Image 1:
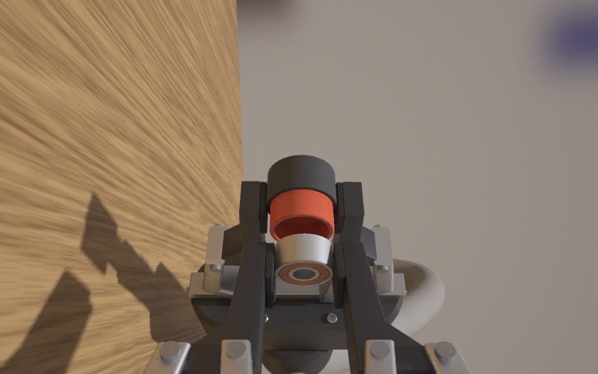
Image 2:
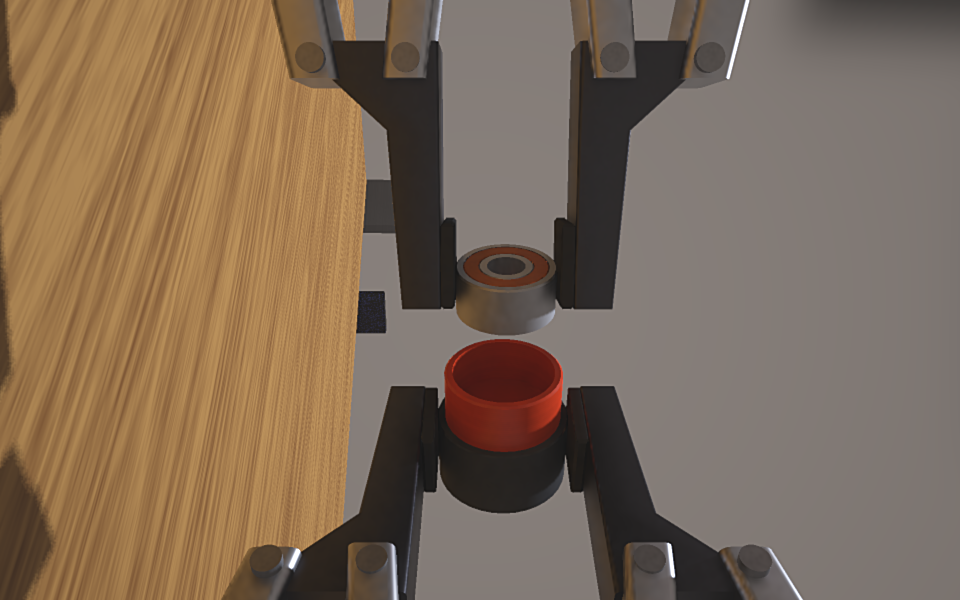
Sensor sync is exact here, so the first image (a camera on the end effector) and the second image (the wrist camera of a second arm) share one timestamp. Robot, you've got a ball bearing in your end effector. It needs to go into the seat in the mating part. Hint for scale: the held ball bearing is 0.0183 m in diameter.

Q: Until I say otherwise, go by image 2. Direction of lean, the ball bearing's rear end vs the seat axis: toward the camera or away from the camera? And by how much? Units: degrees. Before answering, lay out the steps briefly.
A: Leading end at (505, 308)
10 mm back along its center line: (506, 260)
If it were straight, that would be at (506, 260)
The difference has a component of 0.1 px toward the camera
At about 2.56 px/mm, that's 0.1 / 2.56 = 0.0 mm
Its rear end leans asin(0.0 / 10) = 0° that way
So: 0°

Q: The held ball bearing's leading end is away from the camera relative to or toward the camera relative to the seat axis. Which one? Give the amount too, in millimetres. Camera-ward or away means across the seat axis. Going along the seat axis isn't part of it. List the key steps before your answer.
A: Image 2: leading end at (505, 308), seat at (503, 370)
Image 1: leading end at (303, 248), seat at (301, 232)
Let g be the gap along the axis, d the offset away from image 2's camera, and s the offset to the right in image 2
s ≈ 0.1 mm
In image 2 it looks 11.4 mm out along the axis: 0.81 g + 0.58 d = 11.4
In image 1 it looks 5.1 mm out along the axis: 0.86 g - 0.51 d + 0.04 s = 5.1
Solving: g = 9.6 mm, d = 6.2 mm
So: away, 6.2 mm
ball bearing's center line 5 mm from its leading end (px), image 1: (303, 262)
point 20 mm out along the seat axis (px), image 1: (302, 287)
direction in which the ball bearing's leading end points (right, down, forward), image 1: [0.00, -0.80, 0.60]
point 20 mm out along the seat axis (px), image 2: (505, 275)
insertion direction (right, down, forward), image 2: [0.00, 0.86, 0.50]
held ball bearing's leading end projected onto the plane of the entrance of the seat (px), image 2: (504, 351)
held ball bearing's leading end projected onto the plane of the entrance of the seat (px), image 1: (303, 222)
